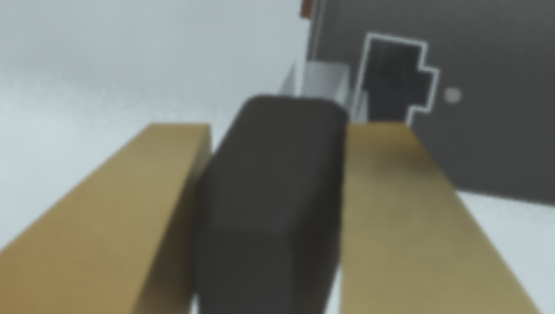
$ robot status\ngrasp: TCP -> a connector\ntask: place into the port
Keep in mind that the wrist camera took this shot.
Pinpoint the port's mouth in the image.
[388, 83]

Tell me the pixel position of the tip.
[322, 105]

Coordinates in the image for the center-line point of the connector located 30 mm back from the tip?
[263, 245]

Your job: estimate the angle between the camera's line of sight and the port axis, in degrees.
26°

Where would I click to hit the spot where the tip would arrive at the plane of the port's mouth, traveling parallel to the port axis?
[324, 84]

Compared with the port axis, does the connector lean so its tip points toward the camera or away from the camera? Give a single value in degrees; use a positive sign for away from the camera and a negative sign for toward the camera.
+1

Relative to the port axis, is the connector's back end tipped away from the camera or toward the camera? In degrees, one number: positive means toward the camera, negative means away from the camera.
+1

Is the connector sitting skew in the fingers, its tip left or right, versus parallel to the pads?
right

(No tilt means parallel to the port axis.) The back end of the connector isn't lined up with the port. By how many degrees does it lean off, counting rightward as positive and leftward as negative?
-8°

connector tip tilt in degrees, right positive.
8

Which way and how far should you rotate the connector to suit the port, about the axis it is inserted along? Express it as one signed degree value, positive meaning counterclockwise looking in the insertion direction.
-10°

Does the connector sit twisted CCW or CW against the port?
It sits twisted 10° CCW.
